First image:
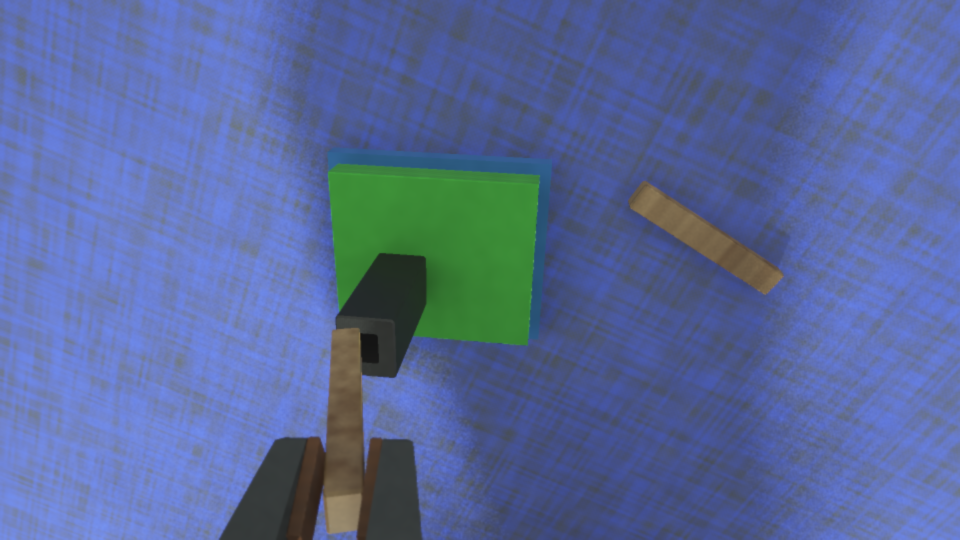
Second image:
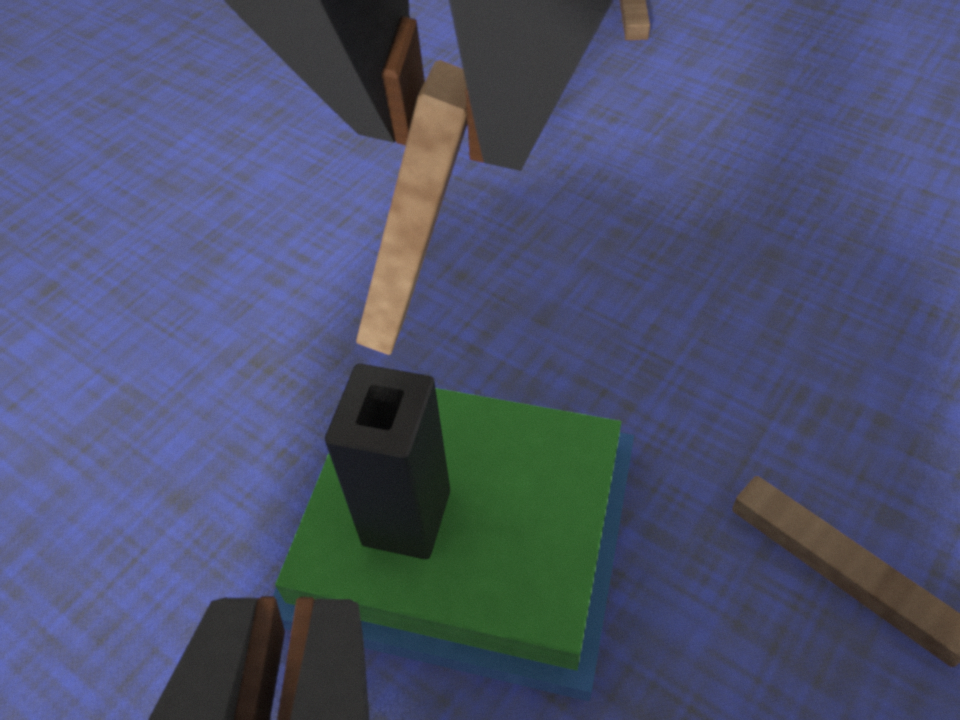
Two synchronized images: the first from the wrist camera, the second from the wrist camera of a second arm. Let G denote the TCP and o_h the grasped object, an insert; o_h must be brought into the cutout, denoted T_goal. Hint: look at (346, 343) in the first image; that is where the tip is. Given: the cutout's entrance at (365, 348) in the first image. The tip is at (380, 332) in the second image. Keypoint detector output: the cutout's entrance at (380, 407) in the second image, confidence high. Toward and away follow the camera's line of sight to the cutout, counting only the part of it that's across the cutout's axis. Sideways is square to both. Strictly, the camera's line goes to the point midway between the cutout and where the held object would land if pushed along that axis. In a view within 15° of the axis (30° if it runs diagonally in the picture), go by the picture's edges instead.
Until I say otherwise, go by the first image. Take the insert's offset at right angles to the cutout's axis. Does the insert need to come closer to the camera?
No.
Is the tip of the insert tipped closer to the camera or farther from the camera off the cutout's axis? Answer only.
Farther
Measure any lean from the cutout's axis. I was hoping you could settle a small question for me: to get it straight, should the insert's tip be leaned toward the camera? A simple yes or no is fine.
Yes
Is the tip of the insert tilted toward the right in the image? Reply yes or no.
no
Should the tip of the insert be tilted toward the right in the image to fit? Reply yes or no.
yes
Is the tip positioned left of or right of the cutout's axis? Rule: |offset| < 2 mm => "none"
Left
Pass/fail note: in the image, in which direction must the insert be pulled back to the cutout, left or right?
Right
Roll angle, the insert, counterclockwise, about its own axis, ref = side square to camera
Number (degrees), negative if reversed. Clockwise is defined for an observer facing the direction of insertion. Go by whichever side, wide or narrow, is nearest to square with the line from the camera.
4
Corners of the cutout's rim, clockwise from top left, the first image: (352, 332), (377, 334), (379, 363), (354, 361)
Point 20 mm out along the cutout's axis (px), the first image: (336, 403)
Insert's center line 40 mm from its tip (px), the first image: (345, 481)
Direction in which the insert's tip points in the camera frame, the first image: [-0.19, -0.39, 0.90]
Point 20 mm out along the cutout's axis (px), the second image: (359, 323)
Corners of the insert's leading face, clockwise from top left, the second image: (372, 310), (401, 321), (388, 353), (358, 343)
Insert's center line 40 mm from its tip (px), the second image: (439, 128)
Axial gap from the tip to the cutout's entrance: 9.5 mm
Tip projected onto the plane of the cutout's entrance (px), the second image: (388, 370)
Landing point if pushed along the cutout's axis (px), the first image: (360, 320)
